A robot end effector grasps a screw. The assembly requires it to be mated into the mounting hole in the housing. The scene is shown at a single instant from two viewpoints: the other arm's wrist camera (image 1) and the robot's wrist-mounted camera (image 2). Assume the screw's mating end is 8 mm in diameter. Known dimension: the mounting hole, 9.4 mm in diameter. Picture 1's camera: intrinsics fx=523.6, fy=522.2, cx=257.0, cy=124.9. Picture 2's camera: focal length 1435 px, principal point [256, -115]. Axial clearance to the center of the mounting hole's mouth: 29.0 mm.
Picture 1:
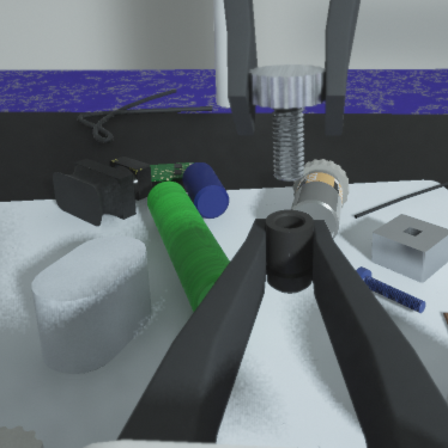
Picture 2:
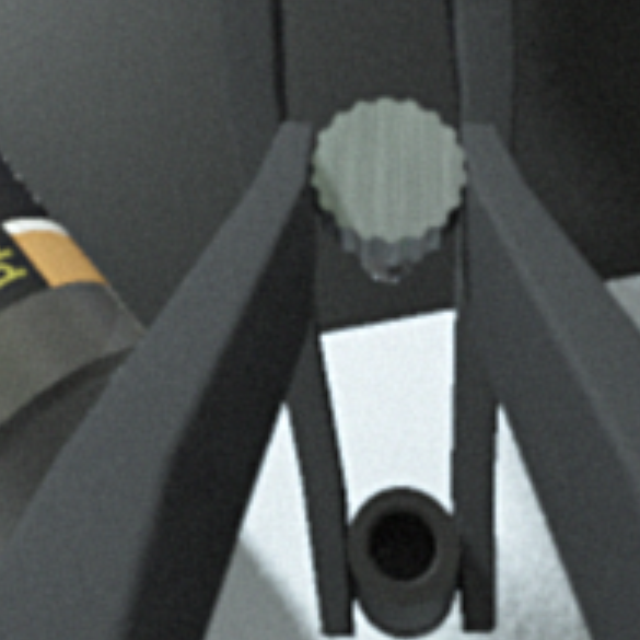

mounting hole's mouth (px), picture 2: [403, 544]
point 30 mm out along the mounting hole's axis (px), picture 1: [289, 135]
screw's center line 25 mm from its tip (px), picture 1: [287, 81]
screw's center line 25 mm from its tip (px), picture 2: [388, 177]
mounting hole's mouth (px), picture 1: [289, 220]
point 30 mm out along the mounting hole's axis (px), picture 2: [401, 481]
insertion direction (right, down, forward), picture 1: [0.02, 0.95, 0.30]
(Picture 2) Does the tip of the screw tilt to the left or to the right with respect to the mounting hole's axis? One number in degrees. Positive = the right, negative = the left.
-1
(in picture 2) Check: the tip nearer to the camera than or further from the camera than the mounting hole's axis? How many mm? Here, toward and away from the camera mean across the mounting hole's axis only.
further, 30.3 mm
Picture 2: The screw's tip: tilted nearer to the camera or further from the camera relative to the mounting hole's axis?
further
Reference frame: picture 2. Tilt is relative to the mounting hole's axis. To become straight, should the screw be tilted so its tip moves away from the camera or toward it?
It should be tilted so its tip moves toward the camera.
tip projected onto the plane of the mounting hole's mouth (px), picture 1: [288, 272]
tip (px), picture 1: [289, 175]
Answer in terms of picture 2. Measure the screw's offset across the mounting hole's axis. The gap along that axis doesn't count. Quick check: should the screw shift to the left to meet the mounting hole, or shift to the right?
It should shift to the right.
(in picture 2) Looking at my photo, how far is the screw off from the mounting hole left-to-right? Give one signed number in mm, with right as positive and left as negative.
-0.9 mm
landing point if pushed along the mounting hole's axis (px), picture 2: [390, 333]
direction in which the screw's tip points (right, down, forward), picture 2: [0.07, 0.59, 0.80]
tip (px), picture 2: [387, 254]
